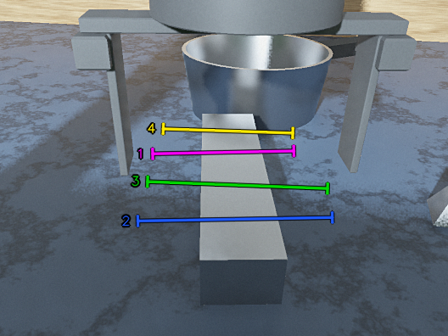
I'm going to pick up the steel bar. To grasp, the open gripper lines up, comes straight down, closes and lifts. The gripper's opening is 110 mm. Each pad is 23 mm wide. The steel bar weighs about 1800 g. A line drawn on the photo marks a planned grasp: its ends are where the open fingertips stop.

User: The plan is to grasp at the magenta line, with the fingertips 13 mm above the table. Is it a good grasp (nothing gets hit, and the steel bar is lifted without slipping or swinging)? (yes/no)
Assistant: no
